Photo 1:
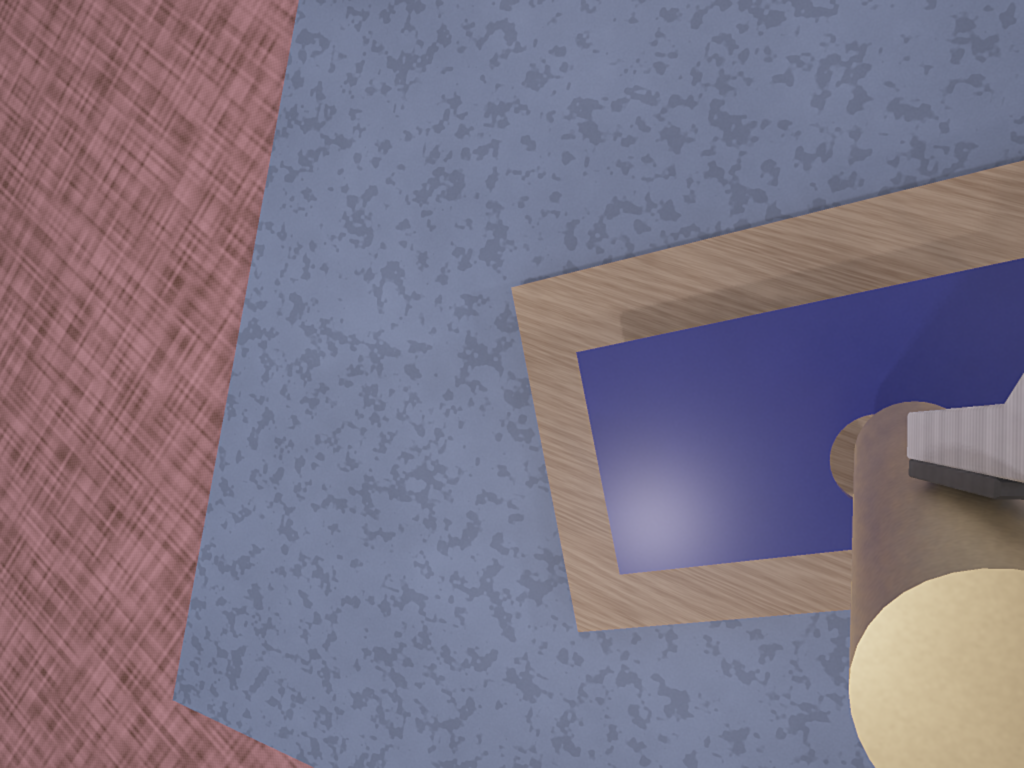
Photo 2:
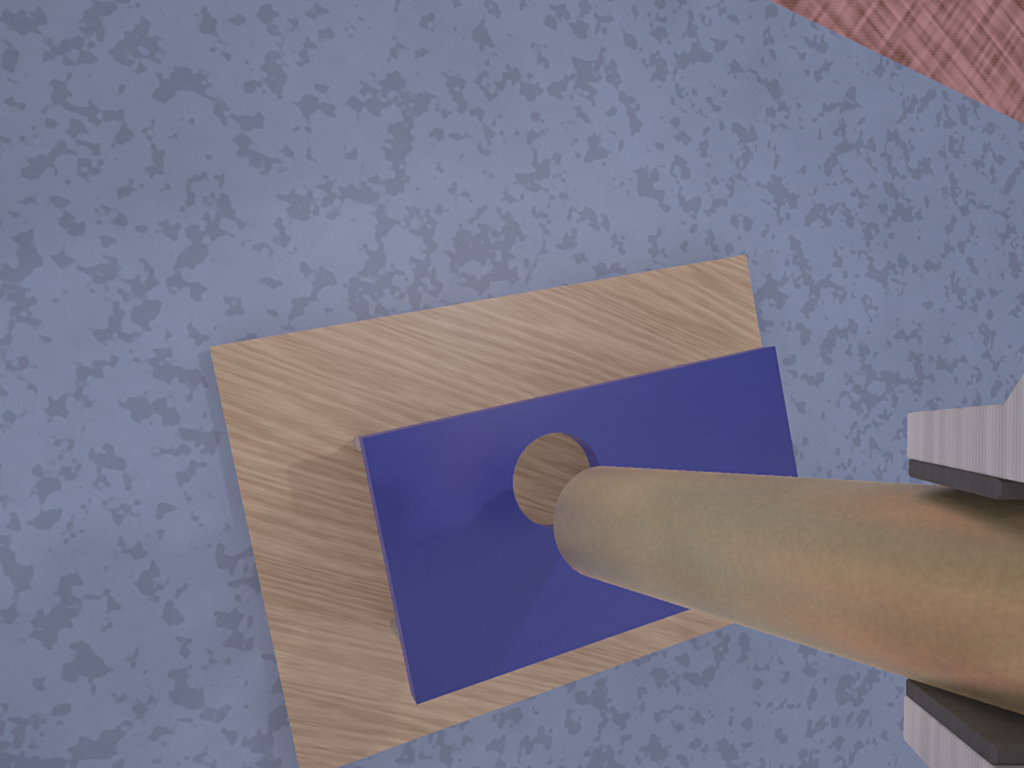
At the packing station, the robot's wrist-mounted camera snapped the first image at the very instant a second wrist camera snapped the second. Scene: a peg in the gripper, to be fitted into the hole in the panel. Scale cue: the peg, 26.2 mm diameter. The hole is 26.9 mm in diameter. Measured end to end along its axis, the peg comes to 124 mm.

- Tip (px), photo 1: (915, 456)
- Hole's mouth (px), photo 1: (881, 461)
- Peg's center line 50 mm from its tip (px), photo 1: (934, 508)
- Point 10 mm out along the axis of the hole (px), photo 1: (886, 466)
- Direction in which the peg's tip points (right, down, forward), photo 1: [0.42, -0.09, 0.90]
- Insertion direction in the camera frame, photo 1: [0.33, -0.03, 0.94]
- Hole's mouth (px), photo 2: (558, 480)
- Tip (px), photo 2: (602, 521)
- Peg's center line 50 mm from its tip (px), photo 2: (751, 549)
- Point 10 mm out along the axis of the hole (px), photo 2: (572, 484)
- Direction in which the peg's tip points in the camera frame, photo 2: [-0.42, 0.07, 0.91]
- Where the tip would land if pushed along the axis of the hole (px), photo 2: (548, 502)
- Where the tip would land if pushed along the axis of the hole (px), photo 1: (893, 440)
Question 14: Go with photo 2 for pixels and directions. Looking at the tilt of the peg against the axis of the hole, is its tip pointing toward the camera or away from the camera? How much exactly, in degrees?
Toward, 4.1°
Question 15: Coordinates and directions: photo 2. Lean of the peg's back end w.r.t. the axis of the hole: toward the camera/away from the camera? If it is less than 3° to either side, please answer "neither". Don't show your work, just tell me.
Away
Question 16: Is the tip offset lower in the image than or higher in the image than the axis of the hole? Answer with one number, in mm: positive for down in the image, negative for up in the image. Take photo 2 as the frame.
6.6
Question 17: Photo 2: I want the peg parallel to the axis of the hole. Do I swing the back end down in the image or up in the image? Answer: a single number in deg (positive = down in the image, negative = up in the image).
4.9
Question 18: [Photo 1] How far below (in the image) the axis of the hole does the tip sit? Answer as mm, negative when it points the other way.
-5.9
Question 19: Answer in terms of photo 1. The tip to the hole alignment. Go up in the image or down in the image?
Down
